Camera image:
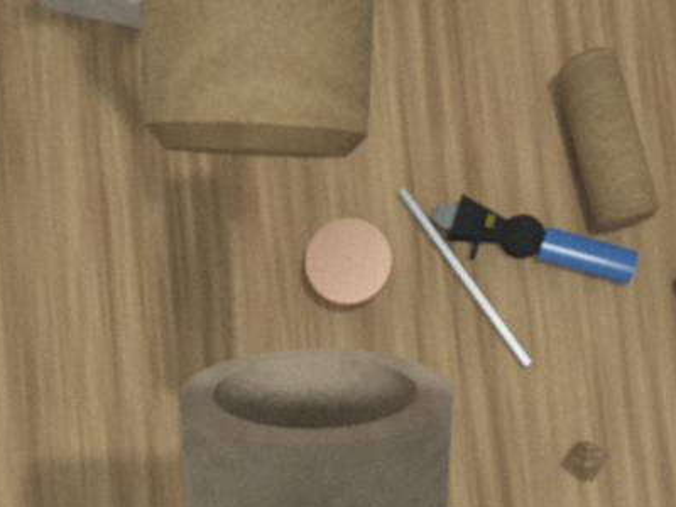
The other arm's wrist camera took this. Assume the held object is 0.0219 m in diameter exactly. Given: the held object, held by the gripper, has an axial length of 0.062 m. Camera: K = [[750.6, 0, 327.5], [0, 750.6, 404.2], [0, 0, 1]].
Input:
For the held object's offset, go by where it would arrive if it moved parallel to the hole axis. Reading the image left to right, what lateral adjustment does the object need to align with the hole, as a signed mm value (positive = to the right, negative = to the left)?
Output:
+5.5 mm
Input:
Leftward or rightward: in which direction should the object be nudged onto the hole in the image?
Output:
Rightward
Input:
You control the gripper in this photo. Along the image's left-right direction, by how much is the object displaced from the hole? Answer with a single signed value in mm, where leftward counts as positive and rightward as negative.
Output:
+5.5 mm
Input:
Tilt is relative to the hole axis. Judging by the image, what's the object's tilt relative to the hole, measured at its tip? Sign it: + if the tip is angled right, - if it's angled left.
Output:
-3°
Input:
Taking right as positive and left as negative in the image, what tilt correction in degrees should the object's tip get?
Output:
3°
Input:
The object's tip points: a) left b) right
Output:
a
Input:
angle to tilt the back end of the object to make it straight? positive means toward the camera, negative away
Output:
+5°
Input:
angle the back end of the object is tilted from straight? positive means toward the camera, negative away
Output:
-5°
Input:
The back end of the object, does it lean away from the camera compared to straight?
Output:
Yes
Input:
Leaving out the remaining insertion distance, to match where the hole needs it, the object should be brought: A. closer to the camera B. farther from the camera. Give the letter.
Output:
B
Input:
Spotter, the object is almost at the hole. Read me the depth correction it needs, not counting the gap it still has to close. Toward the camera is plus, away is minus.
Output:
-4.8 mm
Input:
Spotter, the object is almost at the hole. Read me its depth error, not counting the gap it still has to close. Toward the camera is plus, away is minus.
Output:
+4.8 mm
